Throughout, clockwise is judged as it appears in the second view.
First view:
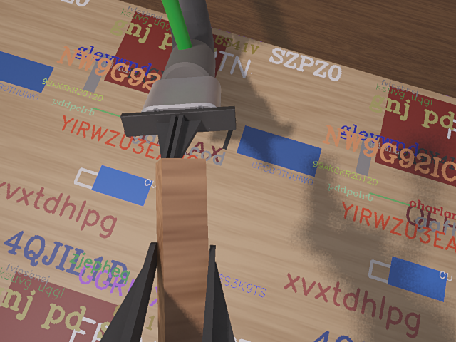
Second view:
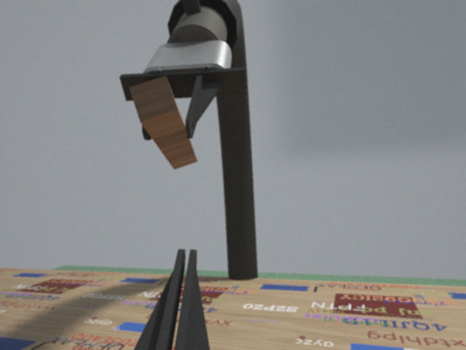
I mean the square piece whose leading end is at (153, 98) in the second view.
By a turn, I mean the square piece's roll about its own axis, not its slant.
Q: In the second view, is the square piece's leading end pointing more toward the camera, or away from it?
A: Toward

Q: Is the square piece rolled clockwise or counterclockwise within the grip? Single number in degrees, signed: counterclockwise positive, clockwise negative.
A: 19

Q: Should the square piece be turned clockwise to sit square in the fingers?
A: Yes
